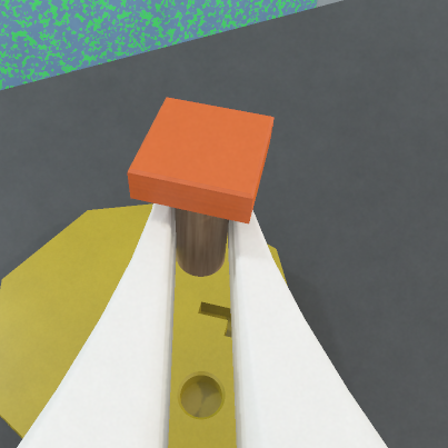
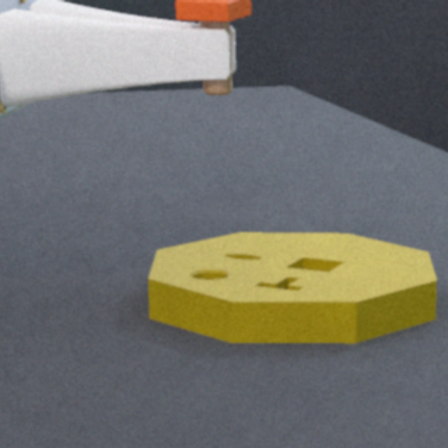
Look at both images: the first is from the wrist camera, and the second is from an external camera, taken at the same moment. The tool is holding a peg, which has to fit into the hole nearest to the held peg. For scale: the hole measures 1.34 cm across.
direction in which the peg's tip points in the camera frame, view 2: [0.00, 0.95, 0.31]
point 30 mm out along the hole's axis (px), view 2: x=209, y=195
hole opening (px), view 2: x=209, y=274
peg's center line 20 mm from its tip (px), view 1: x=203, y=197
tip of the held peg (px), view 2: x=217, y=93
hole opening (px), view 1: x=201, y=394
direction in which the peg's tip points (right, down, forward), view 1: [-0.03, 0.66, 0.75]
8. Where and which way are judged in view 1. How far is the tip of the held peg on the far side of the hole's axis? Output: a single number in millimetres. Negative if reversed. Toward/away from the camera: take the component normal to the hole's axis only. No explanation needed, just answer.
3.6
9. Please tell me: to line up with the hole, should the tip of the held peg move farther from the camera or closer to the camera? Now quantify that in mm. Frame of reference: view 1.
3.6 mm closer
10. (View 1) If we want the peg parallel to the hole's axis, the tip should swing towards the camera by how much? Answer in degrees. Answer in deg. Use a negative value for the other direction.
2
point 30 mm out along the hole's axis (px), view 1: x=201, y=352
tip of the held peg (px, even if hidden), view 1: x=200, y=258
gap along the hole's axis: 67.7 mm
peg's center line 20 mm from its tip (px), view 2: x=215, y=37
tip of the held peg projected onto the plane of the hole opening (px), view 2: x=219, y=274
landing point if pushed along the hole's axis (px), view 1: x=201, y=383
